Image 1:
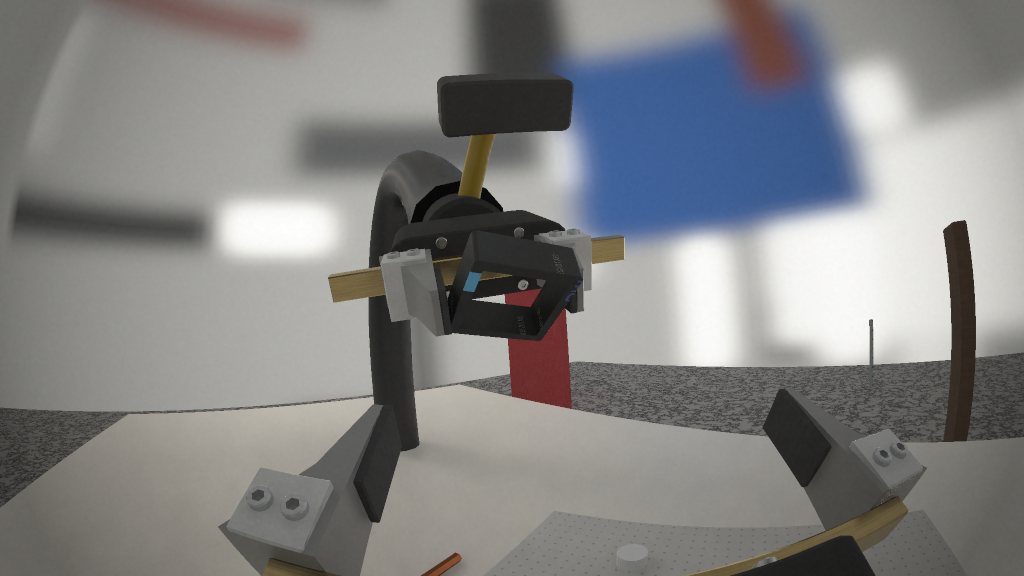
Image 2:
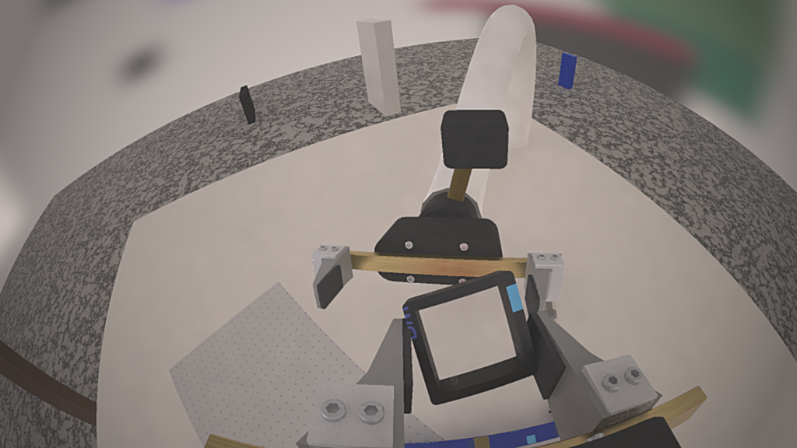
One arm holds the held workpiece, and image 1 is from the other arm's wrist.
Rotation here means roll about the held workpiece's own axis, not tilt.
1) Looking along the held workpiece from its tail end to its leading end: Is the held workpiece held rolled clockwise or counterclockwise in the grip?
Counterclockwise

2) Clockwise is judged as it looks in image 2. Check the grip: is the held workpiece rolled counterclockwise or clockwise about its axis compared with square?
Counterclockwise
